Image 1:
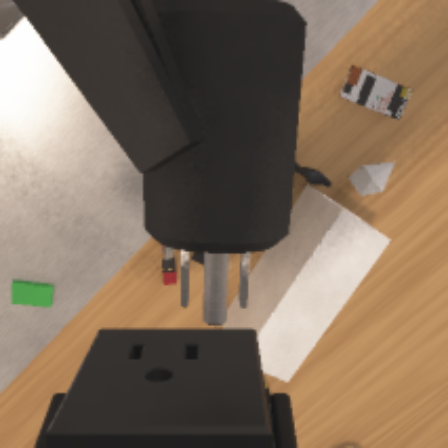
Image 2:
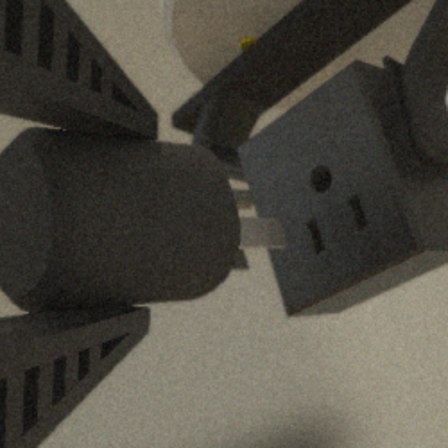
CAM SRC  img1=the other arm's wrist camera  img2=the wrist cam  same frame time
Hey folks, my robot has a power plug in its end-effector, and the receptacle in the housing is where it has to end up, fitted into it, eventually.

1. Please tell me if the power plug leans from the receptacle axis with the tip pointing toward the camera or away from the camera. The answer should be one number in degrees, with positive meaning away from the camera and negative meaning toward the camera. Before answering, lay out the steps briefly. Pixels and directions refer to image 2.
If it were straight, the power plug would be seen about 45° from end-on
It's seen about 46° from end-on
Its rear end leans 46 - 45 = 1° away from the camera, so its tip points toward the camera
So: -1
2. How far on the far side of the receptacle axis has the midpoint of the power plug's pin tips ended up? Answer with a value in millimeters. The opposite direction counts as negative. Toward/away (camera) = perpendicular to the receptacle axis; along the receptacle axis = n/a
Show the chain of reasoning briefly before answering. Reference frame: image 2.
Image 2: tip at (256, 224), receptacle at (328, 203)
Image 1: tip at (214, 311), receptacle at (161, 361)
Let g be the gap along the axis, d the offset away from image 2's camera, and s the offset downward in image 2
s ≈ 5.6 mm
In image 2 it looks 15.3 mm out along the axis: 0.63 g + 0.77 d - 0.02 s = 15.3
In image 1 it looks 9.8 mm out along the axis: 0.89 g - 0.26 d + 0.38 s = 9.8
Solving: g = 11.7 mm, d = 10.5 mm
So: 10.5
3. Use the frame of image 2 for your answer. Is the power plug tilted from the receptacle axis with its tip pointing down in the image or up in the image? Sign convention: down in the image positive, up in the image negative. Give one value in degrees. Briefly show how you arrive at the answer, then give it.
Tip at (256, 224)
50 mm back along its center line: (43, 220)
If it were straight, that would be at (47, 213)
The difference has a component of 6.9 px down in the image
At about 5.91 px/mm, that's 6.9 / 5.91 = 1.2 mm
Its rear end leans asin(1.2 / 50) = 1° that way, so its tip points up in the image
So: -1
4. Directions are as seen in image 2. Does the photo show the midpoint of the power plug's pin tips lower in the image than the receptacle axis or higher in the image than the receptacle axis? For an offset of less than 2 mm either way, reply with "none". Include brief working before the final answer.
Tip at (256, 224), receptacle at (328, 203)
Gap along the axis ≈ 11.7 mm
Pushed straight in, it lands at (292, 225)
Its miss has a component of 25.0 px down in the image
Scale that way ≈ 4.45 px/mm
Offset = 25.0 / 4.45 = 5.6 mm
So: lower
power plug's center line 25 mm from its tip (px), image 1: (217, 190)
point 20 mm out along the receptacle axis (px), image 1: (157, 274)
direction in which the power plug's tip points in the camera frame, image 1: [-0.03, 0.91, 0.41]
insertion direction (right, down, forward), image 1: [0.00, 0.91, 0.42]
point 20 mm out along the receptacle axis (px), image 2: (265, 197)
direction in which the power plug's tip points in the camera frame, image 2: [0.71, 0.00, 0.70]
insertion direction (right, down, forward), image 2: [0.69, 0.03, 0.72]
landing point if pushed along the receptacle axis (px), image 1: (214, 360)
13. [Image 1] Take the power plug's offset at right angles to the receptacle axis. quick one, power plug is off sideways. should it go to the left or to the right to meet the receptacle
to the left
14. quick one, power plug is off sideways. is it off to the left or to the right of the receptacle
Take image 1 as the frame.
to the right
